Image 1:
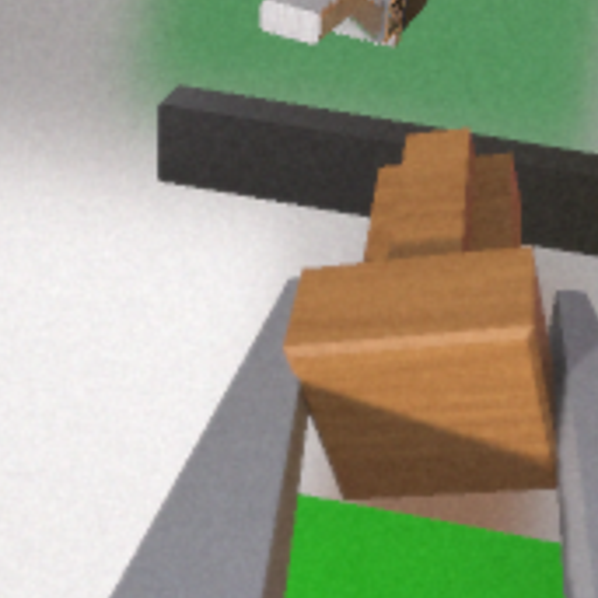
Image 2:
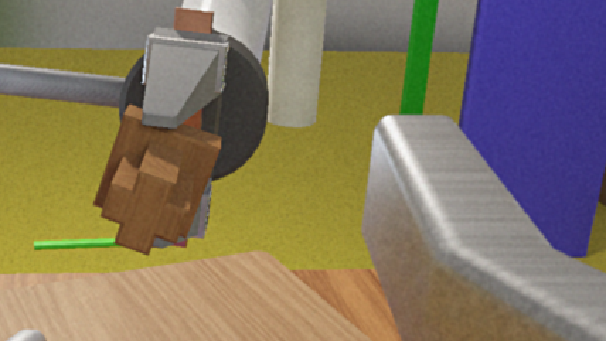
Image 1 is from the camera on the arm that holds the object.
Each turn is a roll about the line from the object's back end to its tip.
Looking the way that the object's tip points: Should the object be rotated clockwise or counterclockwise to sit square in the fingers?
Clockwise

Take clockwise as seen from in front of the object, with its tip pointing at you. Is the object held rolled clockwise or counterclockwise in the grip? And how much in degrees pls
Clockwise, 13 degrees

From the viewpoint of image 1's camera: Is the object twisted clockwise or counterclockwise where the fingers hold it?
Counterclockwise
